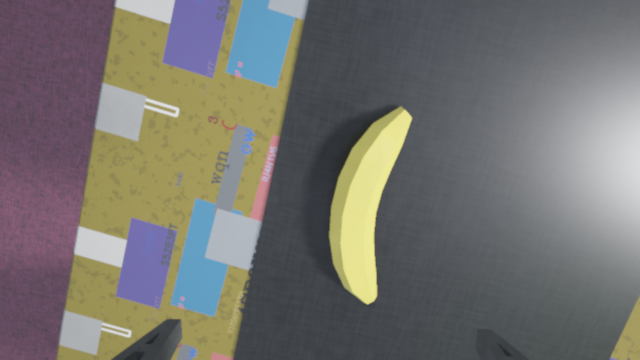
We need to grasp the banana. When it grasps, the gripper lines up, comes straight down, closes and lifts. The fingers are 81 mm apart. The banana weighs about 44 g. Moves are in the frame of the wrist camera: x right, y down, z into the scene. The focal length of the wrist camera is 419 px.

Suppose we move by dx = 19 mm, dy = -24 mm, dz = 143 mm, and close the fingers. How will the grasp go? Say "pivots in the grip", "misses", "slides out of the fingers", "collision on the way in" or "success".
success
